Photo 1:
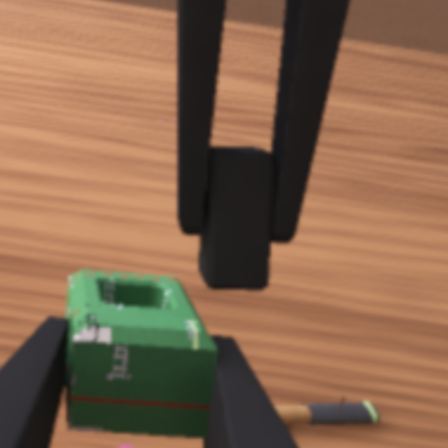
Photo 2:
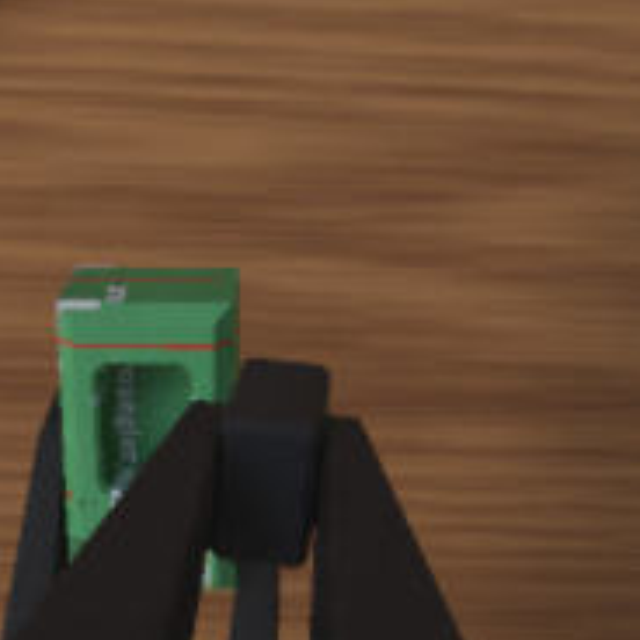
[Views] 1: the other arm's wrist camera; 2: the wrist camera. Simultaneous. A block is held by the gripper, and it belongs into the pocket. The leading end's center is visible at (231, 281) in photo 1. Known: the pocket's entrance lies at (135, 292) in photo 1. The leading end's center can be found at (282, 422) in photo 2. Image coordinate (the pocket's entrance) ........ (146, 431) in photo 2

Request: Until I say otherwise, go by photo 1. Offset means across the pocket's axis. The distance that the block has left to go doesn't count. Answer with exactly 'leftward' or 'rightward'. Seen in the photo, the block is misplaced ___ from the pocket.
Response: rightward
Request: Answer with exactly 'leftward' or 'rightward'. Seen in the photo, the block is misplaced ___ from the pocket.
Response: rightward
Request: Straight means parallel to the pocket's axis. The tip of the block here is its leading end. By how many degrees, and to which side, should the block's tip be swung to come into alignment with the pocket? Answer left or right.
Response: 4 degrees, left
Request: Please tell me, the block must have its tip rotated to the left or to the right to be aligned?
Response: To the left.
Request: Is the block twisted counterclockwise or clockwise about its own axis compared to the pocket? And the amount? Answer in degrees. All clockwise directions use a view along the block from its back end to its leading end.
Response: Clockwise, 4 deg
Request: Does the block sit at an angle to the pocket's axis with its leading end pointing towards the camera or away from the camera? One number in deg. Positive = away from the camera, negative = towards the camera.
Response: -2
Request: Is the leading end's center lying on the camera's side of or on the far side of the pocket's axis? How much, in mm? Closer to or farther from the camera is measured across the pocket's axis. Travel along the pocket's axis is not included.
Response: Far side, 5.3 mm
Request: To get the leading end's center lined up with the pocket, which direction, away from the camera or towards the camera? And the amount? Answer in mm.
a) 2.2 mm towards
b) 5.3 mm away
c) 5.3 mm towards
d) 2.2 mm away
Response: c
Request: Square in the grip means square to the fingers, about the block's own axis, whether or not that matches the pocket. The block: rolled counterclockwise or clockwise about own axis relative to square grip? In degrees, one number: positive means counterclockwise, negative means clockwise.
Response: 2
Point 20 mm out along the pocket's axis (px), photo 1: (146, 180)
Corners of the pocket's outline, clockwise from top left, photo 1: (98, 278), (163, 282), (175, 308), (104, 303)
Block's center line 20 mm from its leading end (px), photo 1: (237, 170)
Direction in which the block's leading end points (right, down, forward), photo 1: [-0.02, 0.99, 0.14]
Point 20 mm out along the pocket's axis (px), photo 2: (125, 501)
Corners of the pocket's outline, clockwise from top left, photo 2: (97, 366), (191, 367), (194, 495), (102, 493)
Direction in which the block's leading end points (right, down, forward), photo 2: [0.13, -0.26, 0.96]
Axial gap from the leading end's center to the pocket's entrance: 2.6 mm
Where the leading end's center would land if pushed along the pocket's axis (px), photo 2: (282, 414)
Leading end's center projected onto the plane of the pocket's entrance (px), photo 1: (230, 295)
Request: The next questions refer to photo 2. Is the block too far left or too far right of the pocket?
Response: right
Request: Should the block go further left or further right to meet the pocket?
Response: left
